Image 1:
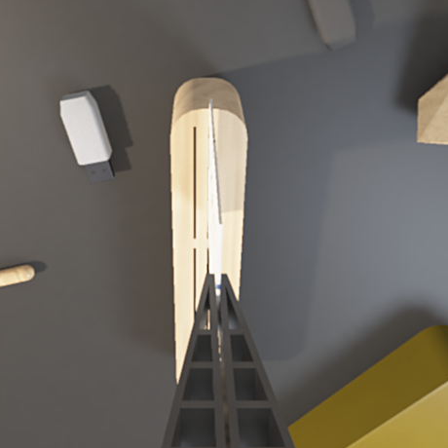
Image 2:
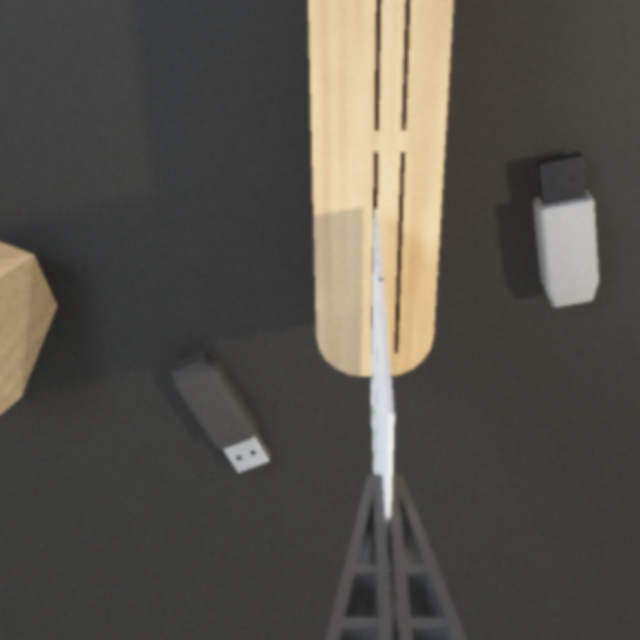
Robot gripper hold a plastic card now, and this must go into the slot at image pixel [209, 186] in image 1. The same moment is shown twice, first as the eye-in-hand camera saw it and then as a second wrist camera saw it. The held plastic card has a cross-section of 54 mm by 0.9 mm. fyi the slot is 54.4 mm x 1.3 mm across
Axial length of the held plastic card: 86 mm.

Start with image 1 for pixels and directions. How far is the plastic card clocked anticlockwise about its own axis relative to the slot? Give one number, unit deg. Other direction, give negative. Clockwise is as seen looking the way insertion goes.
0

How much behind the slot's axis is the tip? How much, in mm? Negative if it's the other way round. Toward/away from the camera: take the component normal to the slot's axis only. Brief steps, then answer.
Image 1: tip at (209, 162), slot at (209, 186)
Image 2: tip at (374, 309), slot at (374, 259)
Let g be the gap along the axis, d the offset away from image 1's camera, and s the offset to the right in image 1
s ≈ 0.7 mm
In image 1 it looks -9.6 mm out along the axis: 0.49 g + 0.87 d = -9.6
In image 2 it looks 12.6 mm out along the axis: 0.41 g - 0.91 d - 0.01 s = 12.6
Solving: g = 2.8 mm, d = -12.6 mm
Answer: -12.6
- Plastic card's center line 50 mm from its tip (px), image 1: (213, 232)
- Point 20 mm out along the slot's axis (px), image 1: (210, 211)
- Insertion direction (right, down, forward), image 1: [0.00, -0.52, 0.85]
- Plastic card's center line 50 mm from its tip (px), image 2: (380, 423)
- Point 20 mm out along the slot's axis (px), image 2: (376, 295)
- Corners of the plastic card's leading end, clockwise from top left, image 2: (373, 214), (377, 214), (374, 393), (371, 393)
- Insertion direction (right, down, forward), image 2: [0.00, -0.52, 0.85]
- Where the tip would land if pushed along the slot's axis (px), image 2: (373, 304)
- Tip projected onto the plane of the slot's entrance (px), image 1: (209, 159)

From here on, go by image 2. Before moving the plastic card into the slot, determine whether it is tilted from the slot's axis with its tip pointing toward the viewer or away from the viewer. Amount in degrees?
0 deg
